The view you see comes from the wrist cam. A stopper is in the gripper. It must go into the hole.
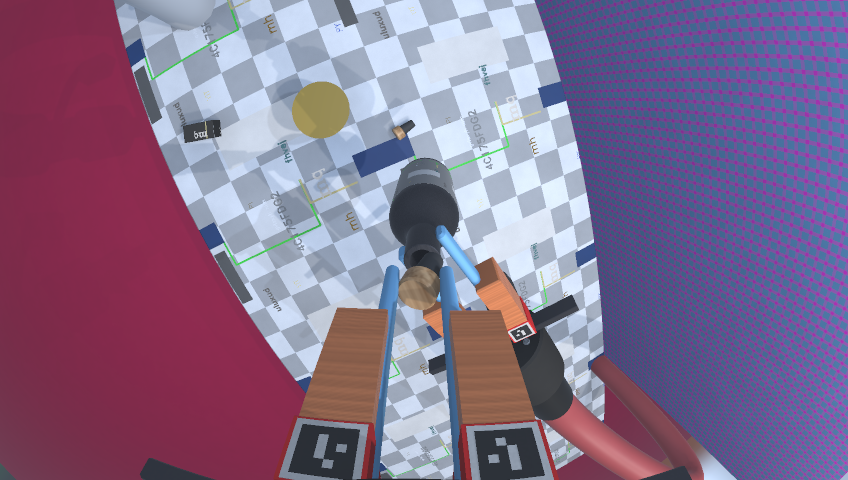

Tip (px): [433, 260]
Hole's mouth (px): [422, 260]
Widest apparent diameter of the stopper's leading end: 21 px
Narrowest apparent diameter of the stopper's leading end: 17 px
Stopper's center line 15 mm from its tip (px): [423, 279]
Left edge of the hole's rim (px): [409, 260]
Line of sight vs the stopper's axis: 36°
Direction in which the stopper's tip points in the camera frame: [0.29, -0.48, 0.83]
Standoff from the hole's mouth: 11 mm
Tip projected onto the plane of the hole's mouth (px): [433, 249]
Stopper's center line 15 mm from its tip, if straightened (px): [433, 278]

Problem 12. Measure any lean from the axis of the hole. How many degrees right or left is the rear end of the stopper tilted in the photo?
16° left.

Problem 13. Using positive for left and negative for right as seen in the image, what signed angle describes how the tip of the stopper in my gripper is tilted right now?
-16°

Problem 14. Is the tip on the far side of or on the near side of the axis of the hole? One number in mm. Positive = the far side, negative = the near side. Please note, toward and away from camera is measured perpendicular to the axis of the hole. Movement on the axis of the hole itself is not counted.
-7

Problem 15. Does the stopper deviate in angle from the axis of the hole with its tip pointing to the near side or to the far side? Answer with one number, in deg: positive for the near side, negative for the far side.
4
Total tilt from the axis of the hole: 17°
